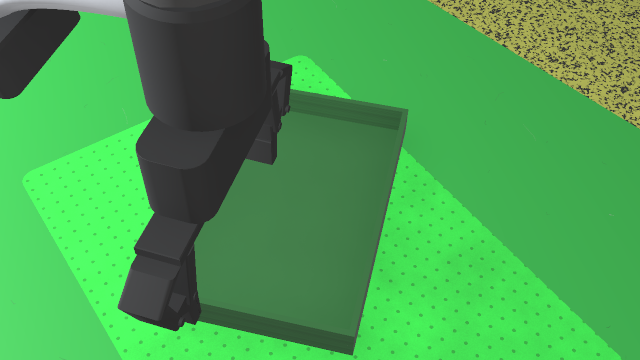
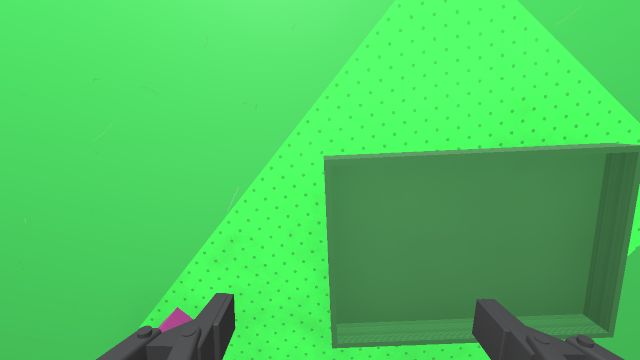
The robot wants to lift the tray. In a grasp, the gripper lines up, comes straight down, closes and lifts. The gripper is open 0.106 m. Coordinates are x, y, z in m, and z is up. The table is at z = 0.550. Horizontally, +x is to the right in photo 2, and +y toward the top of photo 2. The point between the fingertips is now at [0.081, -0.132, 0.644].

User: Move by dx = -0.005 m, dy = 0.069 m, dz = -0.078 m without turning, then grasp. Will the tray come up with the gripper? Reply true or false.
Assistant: false

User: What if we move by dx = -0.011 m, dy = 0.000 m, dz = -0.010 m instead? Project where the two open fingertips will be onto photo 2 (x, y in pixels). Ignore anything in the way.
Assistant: [217, 297] and [438, 301]

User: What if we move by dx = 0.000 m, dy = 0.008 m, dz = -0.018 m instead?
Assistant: [244, 273] and [456, 278]

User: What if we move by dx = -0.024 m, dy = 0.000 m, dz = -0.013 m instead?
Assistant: [192, 294] and [410, 299]

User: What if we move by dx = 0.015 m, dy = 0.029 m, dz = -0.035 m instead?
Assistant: [278, 221] and [474, 225]

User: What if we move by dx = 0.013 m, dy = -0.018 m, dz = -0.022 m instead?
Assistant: [273, 315] and [474, 319]

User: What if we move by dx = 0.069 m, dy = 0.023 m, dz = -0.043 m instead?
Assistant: [375, 227] and [559, 231]

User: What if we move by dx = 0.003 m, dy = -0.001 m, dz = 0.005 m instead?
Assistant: [237, 320] and [486, 326]
